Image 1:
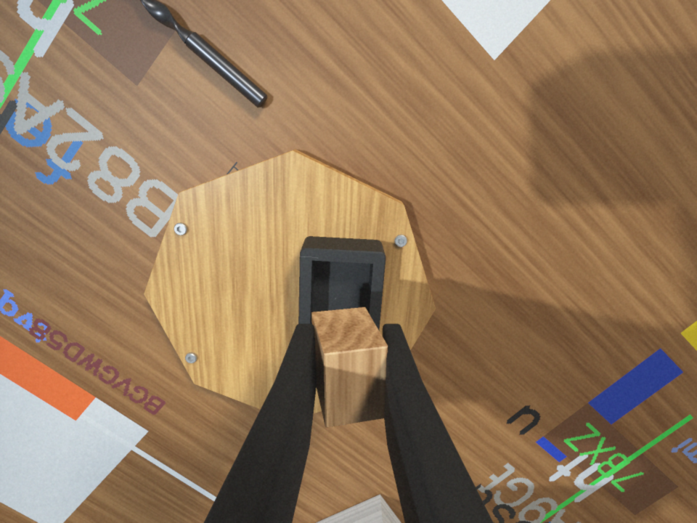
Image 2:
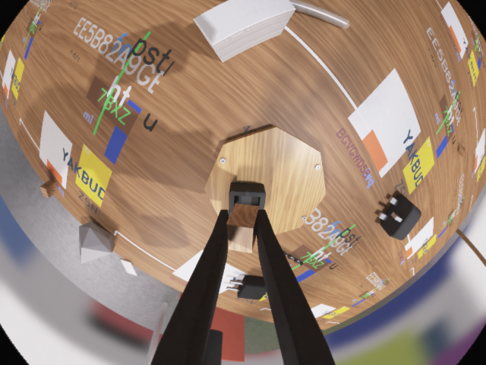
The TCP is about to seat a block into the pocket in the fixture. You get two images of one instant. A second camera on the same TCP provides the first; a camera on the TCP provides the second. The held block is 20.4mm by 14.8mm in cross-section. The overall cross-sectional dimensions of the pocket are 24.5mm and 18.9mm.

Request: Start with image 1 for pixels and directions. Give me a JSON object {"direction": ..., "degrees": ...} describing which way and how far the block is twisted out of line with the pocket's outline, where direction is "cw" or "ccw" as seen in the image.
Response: {"direction": "ccw", "degrees": 3.3}
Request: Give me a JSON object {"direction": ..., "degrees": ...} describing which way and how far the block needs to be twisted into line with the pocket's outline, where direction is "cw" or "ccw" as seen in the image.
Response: {"direction": "cw", "degrees": 3.3}
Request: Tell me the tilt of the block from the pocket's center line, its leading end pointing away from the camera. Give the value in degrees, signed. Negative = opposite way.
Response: -0.2
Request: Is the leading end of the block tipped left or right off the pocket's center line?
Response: Left
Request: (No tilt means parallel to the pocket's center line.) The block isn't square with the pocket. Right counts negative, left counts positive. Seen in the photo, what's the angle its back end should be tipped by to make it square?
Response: 12.2°
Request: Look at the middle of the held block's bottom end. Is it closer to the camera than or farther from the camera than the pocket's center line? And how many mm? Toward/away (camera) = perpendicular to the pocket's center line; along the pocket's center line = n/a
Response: 5.9 mm farther
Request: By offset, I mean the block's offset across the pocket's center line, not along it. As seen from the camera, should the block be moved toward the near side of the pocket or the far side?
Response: near
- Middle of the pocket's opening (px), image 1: (340, 298)
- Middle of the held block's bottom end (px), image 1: (338, 341)
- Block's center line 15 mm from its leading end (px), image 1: (350, 372)
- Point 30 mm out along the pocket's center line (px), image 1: (338, 348)
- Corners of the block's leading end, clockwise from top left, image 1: (311, 311), (364, 306), (363, 369), (313, 375)
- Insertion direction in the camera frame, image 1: [0.00, -0.32, 0.95]
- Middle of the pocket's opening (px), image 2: (246, 210)
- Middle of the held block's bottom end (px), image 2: (247, 217)
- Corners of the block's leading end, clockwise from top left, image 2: (235, 203), (259, 205), (257, 230), (236, 227)
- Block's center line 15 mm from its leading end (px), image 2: (242, 232)
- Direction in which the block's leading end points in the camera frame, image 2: [0.21, -0.43, 0.88]
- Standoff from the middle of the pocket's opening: 16.6 mm
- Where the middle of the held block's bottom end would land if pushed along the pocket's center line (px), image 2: (246, 203)
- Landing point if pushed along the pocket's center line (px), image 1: (339, 315)
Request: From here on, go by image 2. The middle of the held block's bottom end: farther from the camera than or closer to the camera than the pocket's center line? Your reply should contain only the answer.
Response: Closer
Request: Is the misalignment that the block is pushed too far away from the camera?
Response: No
